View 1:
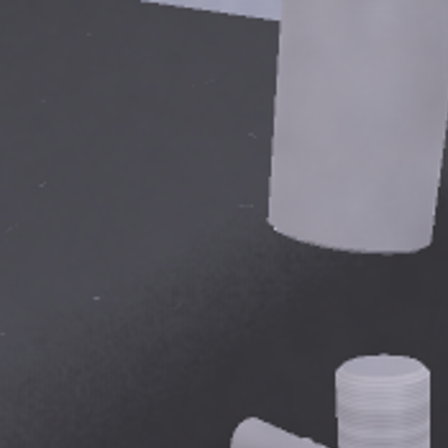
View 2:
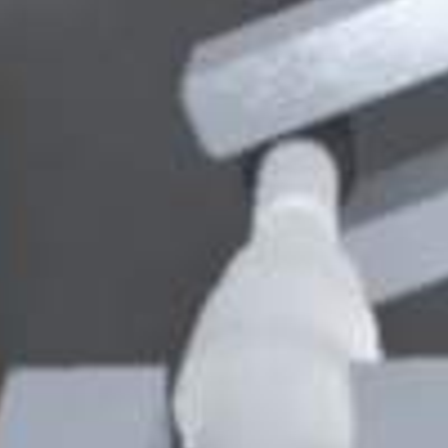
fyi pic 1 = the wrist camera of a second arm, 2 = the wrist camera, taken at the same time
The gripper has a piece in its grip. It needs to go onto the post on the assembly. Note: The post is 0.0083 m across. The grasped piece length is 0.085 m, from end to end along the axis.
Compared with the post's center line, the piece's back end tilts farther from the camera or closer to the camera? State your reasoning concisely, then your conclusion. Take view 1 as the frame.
If it were straight, the piece would be seen about 81° from end-on
It's seen about 78° from end-on
Its back end leans 81 - 78 = 3° closer to the camera, so its leading end points farther from the camera
So: Closer
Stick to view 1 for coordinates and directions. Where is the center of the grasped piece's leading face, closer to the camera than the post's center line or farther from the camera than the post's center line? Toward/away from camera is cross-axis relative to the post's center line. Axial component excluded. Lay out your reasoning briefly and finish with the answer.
View 1: leading end at [349, 232], post at [382, 365]
View 2: leading end at [291, 302], post at [294, 240]
Let g be the gap along the axis, d the offset away from view 1's camera, and s the offset to the right in view 1
s ≈ -2.5 mm
In view 1 it looks 10.9 mm out along the axis: 0.97 g + 0.26 d = 10.9
In view 2 it looks 0.0 mm across the axis (right is positive): -0.88 d - 0.47 s = 0.0
Solving: g = 10.9 mm, d = 1.3 mm
So: Farther
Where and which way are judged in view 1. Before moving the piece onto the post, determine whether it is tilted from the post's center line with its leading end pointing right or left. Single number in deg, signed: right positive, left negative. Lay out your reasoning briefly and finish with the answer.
Leading end at [349, 232]
10 mm back along its center line: [362, 104]
If it were straight, that would be at [345, 102]
The difference has a component of 17.2 px right
At about 12.54 px/mm, that's 17.2 / 12.54 = 1.4 mm
Its back end leans asin(1.4 / 10) = 8° that way, so its leading end points left
So: -8
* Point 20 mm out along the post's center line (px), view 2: [291, 305]
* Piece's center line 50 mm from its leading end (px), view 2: [276, 429]
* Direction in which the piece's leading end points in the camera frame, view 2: [0.01, -0.27, 0.96]
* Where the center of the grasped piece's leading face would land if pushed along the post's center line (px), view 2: [293, 266]
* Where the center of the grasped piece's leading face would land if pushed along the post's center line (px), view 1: [354, 361]
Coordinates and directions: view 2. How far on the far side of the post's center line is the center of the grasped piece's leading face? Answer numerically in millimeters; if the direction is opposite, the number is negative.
2.8
